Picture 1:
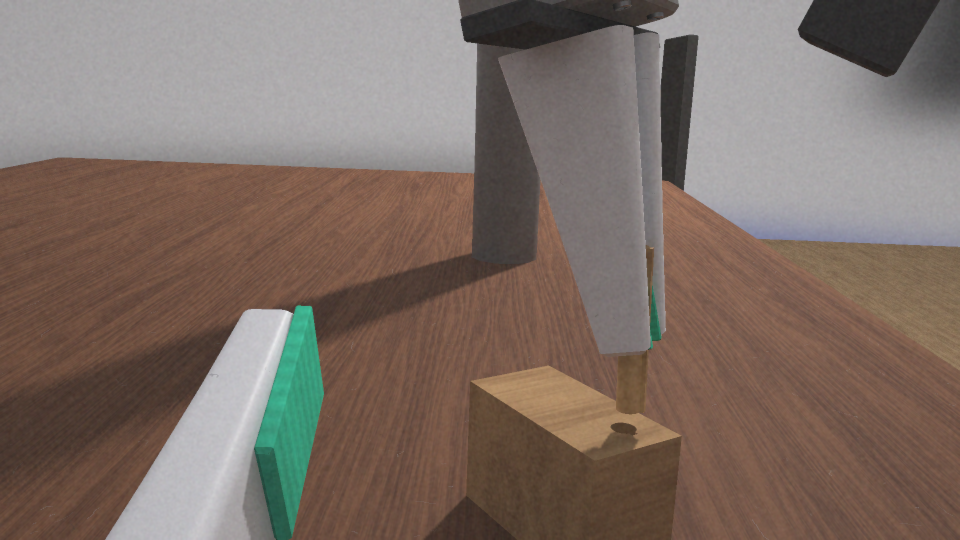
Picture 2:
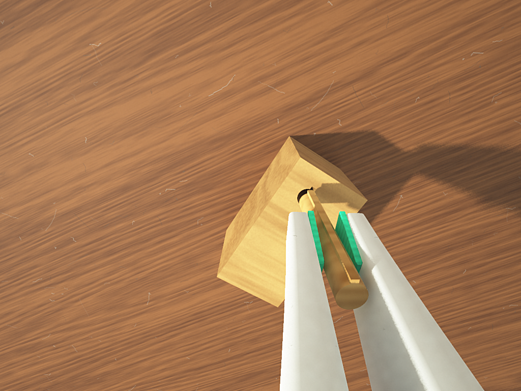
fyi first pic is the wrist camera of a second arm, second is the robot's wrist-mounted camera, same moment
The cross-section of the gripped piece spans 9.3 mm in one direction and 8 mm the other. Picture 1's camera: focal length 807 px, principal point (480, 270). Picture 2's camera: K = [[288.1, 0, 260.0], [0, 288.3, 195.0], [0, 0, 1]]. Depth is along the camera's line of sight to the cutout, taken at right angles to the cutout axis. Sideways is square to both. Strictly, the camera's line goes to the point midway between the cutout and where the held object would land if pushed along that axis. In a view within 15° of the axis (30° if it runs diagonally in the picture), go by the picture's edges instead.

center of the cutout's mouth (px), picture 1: (623, 428)
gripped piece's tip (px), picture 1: (628, 408)
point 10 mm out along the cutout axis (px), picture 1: (626, 399)
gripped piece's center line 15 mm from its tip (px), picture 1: (630, 365)
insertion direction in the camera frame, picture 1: [-0.04, 0.97, 0.24]
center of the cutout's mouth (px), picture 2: (306, 197)
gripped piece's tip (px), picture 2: (308, 202)
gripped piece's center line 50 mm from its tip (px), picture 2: (347, 287)
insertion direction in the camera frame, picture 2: [-0.01, -0.38, 0.92]
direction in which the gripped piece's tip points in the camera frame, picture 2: [-0.04, -0.40, 0.91]
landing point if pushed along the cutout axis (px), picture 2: (306, 195)
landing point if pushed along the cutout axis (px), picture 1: (626, 428)
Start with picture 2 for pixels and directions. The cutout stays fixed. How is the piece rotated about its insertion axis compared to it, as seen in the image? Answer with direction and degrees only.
counterclockwise 31 degrees
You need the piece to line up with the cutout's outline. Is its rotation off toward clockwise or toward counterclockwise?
It's off toward counterclockwise.
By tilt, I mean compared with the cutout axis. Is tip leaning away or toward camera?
toward
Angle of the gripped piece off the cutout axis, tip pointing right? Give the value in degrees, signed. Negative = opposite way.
-1
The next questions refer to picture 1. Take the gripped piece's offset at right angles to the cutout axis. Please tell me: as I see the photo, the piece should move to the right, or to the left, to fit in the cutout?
To the left
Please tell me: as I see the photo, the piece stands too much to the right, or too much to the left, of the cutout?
Too much to the right
